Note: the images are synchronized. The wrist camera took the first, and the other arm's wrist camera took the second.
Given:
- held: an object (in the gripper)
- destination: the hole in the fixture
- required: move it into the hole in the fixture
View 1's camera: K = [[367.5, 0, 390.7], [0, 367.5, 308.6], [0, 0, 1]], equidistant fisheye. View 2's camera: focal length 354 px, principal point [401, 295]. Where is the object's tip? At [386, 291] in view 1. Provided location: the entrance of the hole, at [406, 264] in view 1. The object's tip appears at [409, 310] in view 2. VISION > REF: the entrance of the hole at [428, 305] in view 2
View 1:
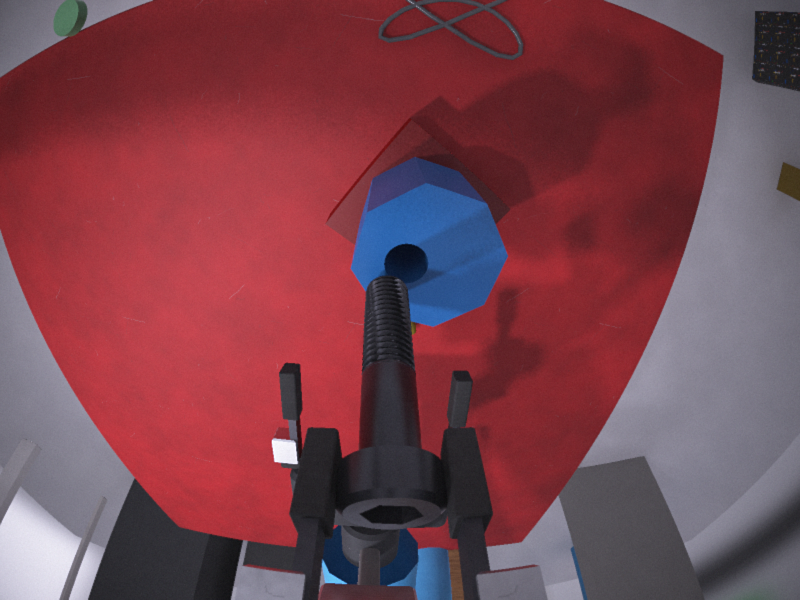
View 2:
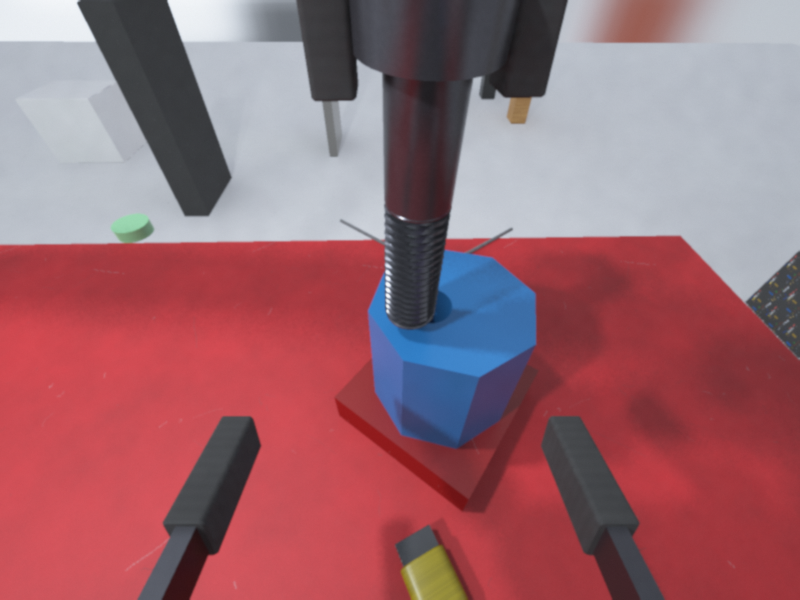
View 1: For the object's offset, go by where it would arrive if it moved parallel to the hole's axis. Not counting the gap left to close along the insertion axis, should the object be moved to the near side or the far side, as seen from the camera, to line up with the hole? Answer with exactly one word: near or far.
near
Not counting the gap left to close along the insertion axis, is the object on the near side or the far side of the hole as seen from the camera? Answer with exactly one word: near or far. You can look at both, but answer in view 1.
far
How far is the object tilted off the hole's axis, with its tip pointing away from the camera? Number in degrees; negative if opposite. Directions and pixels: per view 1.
-5.3
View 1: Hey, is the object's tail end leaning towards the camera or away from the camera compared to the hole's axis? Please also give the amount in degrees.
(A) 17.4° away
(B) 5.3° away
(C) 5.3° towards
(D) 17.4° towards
B
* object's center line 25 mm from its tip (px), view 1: [387, 327]
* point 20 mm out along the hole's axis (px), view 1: [408, 284]
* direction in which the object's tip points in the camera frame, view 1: [-0.02, -0.62, 0.78]
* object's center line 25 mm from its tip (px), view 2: [413, 267]
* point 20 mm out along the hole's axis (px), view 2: [431, 271]
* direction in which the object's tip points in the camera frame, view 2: [-0.03, 0.62, 0.78]
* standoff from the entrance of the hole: 8.6 mm
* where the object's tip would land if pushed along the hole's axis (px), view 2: [409, 323]
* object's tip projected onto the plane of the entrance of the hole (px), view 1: [386, 282]
